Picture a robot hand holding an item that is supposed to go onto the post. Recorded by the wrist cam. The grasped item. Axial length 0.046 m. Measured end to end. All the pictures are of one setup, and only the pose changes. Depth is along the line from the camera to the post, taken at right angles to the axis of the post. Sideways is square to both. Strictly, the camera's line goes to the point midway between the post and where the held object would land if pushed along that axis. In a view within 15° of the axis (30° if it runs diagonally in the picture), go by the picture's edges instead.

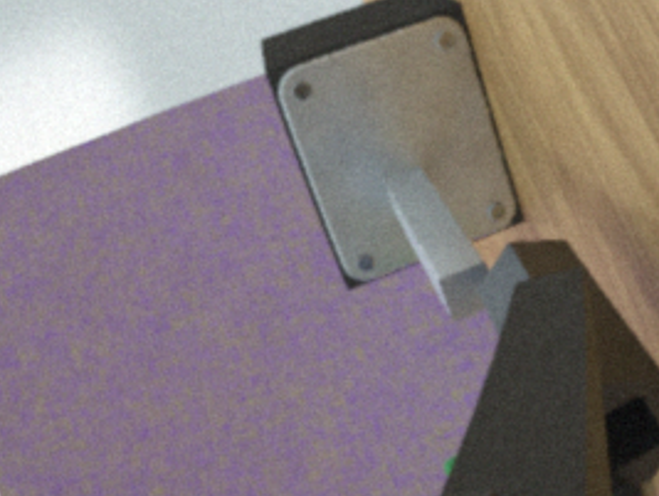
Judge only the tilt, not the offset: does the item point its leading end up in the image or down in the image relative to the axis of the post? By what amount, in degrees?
1° up

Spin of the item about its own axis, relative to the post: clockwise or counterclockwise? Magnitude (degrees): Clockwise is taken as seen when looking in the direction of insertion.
11° counterclockwise

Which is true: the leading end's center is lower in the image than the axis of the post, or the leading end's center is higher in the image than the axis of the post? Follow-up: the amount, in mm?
3.9 mm higher

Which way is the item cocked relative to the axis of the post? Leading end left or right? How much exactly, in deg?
4° right

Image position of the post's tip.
(469, 292)

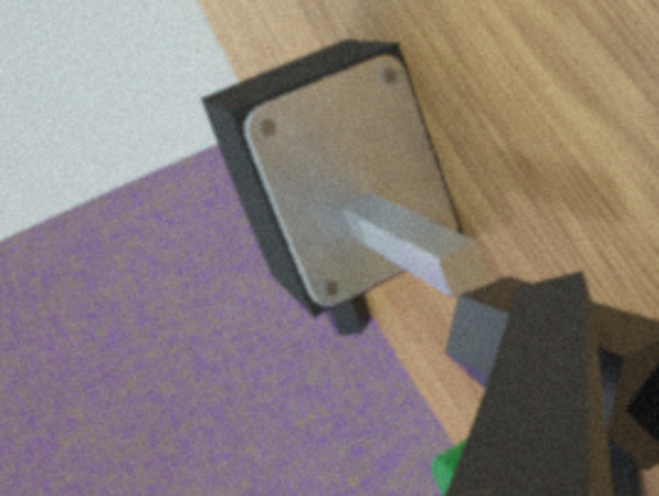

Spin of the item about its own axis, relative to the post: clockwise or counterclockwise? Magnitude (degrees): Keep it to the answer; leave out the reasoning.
21° counterclockwise

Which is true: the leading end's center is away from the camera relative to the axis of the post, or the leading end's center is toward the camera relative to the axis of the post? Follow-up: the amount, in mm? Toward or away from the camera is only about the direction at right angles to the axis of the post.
6.3 mm toward

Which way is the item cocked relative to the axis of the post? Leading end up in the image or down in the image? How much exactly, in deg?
5° down

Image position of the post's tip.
(464, 269)

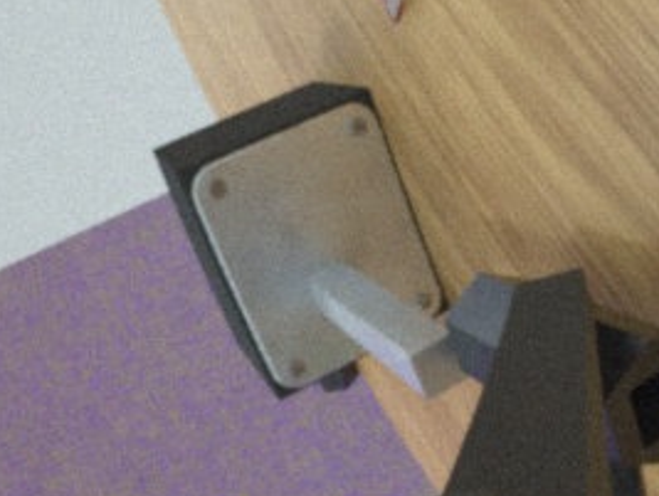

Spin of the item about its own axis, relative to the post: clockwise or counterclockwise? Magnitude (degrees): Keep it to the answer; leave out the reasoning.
3° clockwise

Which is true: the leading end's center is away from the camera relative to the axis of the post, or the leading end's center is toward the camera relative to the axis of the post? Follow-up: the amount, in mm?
2.9 mm away

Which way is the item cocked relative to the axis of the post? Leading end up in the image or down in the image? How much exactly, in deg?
1° down

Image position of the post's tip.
(441, 366)

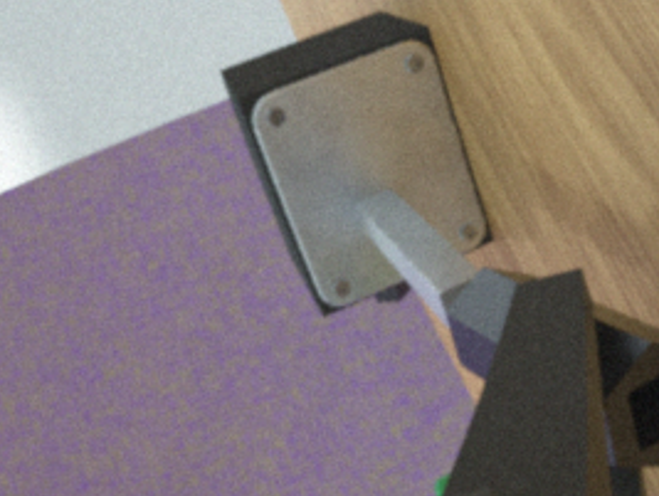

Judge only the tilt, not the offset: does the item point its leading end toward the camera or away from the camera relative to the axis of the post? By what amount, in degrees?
1° away

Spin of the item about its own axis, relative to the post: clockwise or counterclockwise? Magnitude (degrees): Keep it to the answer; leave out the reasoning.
6° clockwise

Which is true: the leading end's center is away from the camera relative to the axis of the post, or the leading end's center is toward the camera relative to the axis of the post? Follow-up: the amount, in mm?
1.1 mm toward

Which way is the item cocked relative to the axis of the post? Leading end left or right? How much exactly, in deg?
8° left

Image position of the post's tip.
(468, 304)

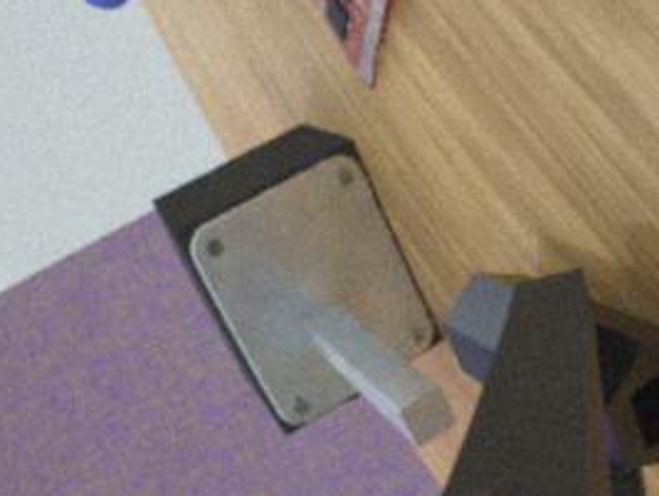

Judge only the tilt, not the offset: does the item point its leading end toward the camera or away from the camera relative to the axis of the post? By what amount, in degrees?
0°

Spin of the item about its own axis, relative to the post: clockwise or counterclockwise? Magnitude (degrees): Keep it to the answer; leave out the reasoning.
3° clockwise

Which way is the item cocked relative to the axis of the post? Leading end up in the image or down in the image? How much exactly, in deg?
2° down

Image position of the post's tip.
(429, 417)

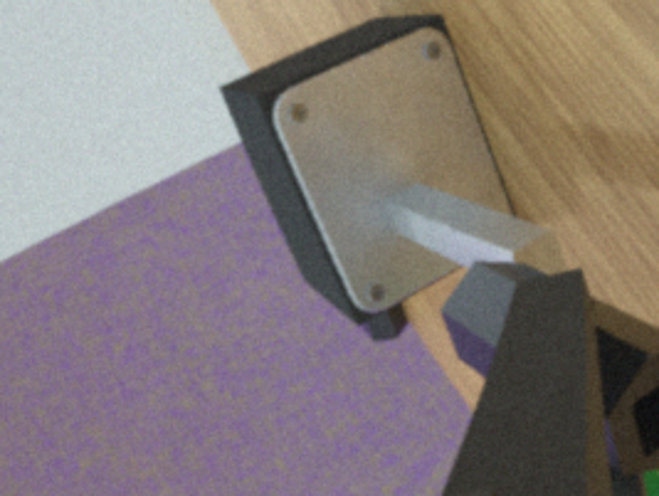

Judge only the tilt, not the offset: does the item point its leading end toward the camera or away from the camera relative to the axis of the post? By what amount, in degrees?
3° toward

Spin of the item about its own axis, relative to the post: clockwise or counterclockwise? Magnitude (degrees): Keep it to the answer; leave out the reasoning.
2° clockwise

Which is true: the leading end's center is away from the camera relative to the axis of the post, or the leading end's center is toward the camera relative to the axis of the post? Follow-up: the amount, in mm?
6.0 mm toward

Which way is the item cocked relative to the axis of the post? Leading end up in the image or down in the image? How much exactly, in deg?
2° up

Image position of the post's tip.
(540, 263)

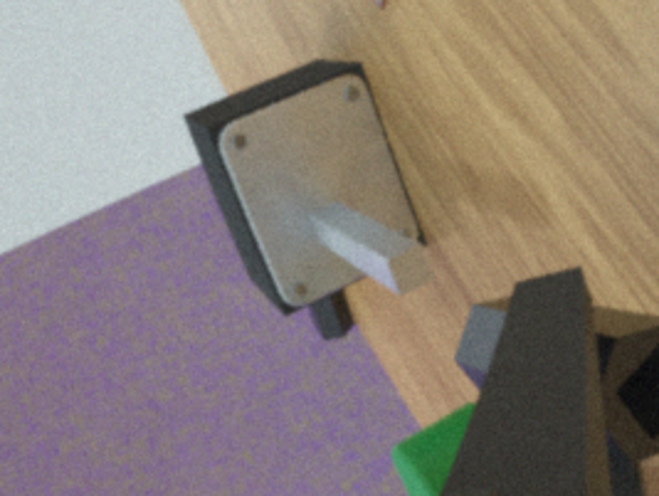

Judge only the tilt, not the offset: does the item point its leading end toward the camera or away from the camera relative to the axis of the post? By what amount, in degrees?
8° away

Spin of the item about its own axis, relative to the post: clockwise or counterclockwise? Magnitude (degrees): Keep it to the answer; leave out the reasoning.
13° counterclockwise

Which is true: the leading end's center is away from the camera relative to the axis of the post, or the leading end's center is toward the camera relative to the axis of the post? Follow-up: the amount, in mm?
2.9 mm toward

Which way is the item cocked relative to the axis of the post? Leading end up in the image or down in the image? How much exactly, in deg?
6° down

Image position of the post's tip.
(410, 270)
